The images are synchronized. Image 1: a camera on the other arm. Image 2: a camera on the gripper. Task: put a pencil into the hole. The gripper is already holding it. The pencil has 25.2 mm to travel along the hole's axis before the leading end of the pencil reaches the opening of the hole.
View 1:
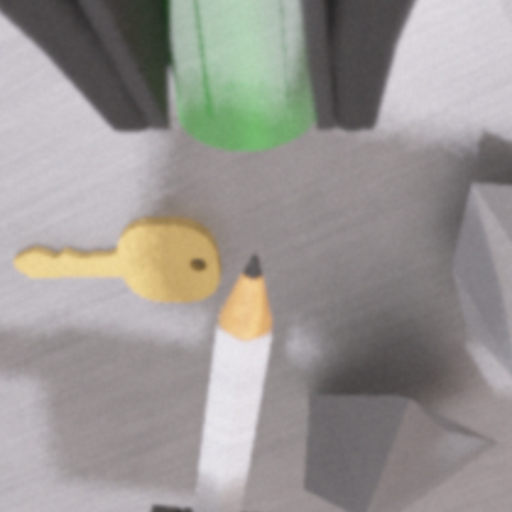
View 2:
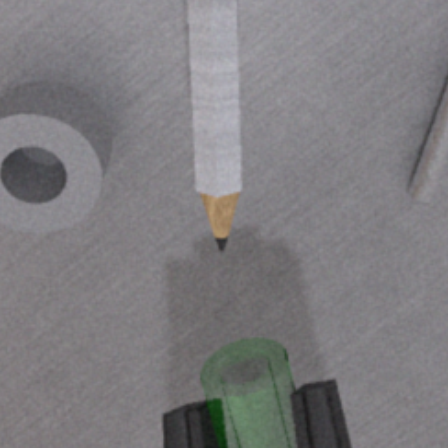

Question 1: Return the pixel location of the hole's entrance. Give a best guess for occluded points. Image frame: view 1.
[248, 108]
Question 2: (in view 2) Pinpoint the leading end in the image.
[222, 250]
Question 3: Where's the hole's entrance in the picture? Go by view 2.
[244, 365]
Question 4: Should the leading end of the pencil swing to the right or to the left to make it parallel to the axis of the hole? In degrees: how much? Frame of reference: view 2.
11° right
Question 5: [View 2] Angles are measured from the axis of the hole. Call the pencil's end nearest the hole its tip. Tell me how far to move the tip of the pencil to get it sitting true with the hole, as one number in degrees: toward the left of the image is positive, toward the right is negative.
-11°
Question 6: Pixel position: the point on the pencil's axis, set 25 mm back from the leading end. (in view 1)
[237, 374]
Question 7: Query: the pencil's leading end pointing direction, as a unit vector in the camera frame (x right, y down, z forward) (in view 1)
[0.20, -0.66, -0.73]
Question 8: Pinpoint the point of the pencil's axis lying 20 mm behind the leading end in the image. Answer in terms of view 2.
[218, 148]
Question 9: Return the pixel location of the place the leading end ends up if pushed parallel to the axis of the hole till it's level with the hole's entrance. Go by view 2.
[250, 362]
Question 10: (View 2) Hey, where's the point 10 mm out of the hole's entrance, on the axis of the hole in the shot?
[233, 322]
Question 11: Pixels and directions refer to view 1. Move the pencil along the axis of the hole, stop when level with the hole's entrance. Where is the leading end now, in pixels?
[239, 105]
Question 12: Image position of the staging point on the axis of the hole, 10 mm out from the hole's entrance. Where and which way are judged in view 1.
[254, 173]
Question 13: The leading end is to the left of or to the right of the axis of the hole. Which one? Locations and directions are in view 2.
Right
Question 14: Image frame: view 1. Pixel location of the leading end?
[255, 256]
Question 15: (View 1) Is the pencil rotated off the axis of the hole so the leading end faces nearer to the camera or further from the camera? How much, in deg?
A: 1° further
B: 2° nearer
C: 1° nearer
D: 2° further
B
